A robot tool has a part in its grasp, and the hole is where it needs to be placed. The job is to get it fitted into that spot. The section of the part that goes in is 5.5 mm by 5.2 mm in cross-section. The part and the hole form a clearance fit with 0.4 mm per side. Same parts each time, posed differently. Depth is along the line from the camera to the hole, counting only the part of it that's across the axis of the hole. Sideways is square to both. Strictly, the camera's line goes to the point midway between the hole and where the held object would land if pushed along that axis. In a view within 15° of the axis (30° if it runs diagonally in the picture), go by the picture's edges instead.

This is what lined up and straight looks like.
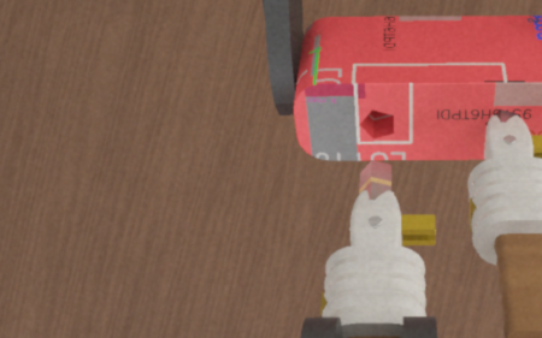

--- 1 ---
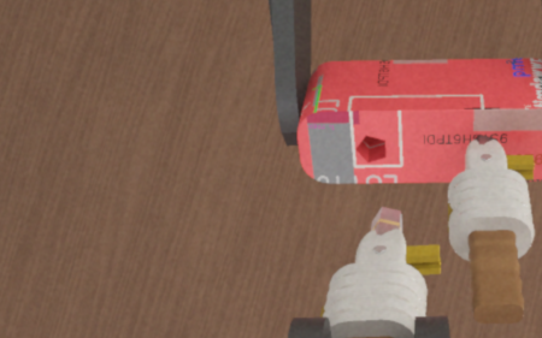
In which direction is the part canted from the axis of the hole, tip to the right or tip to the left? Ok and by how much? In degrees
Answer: 2° right

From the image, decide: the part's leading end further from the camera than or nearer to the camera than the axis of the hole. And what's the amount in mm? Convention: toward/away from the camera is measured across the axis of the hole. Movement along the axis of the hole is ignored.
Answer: 3.1 mm nearer

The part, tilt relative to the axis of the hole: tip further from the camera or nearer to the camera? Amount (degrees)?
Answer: 7° further
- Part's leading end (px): (388, 219)

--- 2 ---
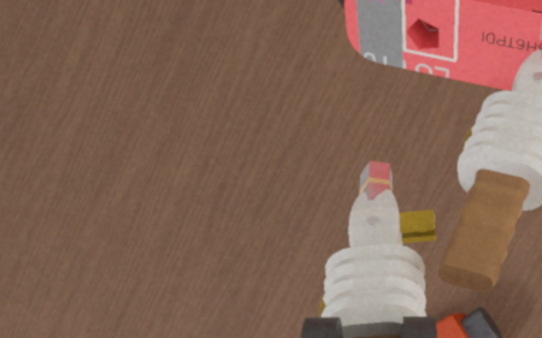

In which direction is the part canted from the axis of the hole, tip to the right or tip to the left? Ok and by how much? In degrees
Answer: 16° left

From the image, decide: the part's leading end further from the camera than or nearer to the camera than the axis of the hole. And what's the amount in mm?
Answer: 9.6 mm further

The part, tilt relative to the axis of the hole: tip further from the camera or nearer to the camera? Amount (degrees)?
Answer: 13° further
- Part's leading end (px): (377, 172)

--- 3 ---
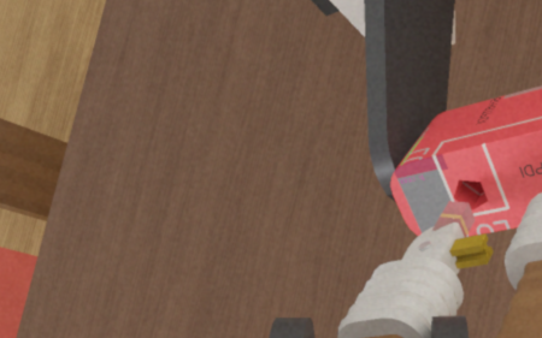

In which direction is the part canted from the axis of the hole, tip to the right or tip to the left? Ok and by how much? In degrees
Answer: 0°

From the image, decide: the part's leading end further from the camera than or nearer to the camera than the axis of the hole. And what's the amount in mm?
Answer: 0.1 mm nearer

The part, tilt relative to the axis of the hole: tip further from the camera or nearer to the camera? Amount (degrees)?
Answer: 0°
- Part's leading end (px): (460, 213)

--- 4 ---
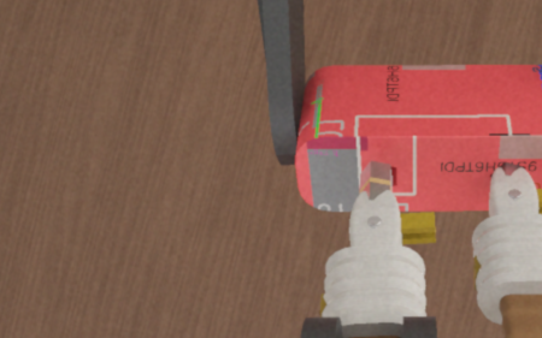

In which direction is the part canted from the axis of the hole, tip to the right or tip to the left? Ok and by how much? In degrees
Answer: 0°

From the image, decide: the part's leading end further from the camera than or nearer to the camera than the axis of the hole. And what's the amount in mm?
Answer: 4.6 mm nearer

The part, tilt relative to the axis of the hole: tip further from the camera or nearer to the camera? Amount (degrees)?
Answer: 1° nearer
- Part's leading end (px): (377, 172)
